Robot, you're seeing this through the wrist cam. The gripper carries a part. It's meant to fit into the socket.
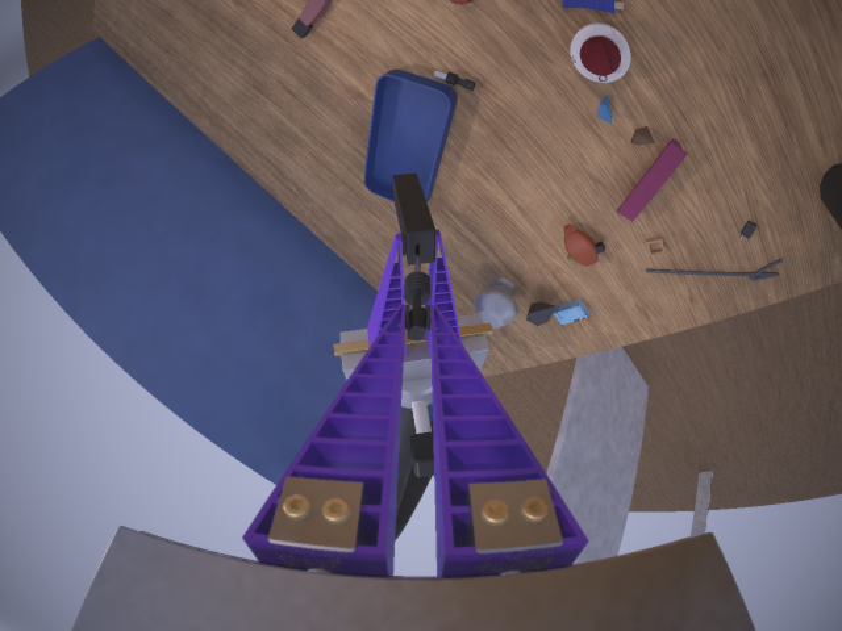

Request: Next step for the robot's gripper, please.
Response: Tilt the part's rear end 10 deg right, pivoting on its tip. Twist it 19 deg counterclockwise, as seen from its rear end. Move the part 1 mm right and 2 mm toward the camera. Then guide it straight in.
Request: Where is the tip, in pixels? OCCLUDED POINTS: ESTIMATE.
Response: (417, 260)
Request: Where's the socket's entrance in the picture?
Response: (417, 250)
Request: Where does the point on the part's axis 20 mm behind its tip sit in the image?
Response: (417, 288)
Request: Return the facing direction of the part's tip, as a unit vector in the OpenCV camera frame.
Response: [0.00, -0.77, 0.64]
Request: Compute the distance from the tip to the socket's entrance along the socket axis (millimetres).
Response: 6
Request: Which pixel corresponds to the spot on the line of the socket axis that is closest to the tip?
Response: (419, 257)
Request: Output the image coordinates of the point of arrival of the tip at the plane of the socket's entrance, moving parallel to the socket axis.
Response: (415, 253)
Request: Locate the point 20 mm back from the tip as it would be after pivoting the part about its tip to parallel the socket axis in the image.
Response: (424, 287)
